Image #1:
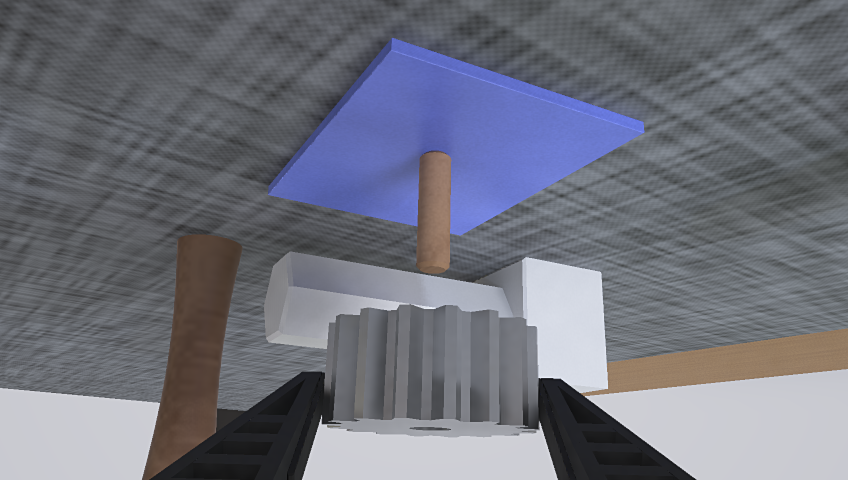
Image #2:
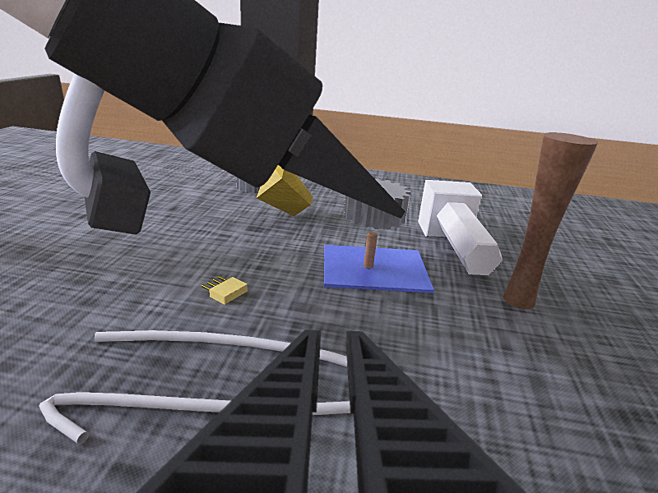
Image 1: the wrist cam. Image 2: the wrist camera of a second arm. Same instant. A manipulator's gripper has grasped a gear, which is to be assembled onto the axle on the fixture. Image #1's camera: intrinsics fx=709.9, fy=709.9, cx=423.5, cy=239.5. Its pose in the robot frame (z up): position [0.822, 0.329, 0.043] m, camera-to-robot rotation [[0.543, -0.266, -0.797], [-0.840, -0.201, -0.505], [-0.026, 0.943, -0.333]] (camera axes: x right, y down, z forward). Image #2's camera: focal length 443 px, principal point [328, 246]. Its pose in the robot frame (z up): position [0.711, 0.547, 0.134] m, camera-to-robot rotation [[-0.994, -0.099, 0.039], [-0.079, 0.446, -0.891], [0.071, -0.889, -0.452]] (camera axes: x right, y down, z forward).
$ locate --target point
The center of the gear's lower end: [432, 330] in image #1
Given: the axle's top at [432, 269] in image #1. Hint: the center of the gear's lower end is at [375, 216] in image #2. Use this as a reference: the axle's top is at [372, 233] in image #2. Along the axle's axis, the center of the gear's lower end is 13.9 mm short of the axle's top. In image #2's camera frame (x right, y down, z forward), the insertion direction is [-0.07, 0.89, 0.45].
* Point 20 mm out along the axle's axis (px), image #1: [430, 356]
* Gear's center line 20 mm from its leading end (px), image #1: [430, 421]
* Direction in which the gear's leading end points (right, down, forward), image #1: [0.03, -0.94, 0.33]
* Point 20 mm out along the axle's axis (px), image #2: [375, 208]
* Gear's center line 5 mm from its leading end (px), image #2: [375, 210]
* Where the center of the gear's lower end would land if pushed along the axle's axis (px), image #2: [372, 233]
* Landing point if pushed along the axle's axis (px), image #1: [434, 270]

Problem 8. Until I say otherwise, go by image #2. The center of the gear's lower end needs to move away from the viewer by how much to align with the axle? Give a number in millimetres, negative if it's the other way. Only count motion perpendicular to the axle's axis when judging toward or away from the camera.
-0.5

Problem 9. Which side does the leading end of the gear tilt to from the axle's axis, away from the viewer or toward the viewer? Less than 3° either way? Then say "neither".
neither

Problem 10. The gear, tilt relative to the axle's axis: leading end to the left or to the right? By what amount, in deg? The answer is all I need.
0.0°

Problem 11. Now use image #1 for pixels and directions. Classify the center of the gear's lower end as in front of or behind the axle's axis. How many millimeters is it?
Behind, 0.5 mm

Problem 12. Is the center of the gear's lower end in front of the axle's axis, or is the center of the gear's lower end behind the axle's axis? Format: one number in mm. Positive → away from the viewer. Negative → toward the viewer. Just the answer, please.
0.5

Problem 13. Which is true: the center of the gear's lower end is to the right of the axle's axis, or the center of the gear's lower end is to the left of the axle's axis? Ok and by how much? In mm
Right, 0.3 mm
